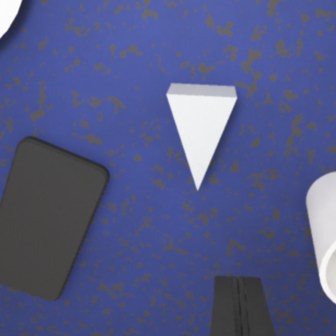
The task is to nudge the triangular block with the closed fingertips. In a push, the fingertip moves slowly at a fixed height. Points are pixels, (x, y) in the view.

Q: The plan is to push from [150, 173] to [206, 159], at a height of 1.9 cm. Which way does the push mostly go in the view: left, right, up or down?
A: right

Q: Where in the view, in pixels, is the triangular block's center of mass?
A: [200, 122]

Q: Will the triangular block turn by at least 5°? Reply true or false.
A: true
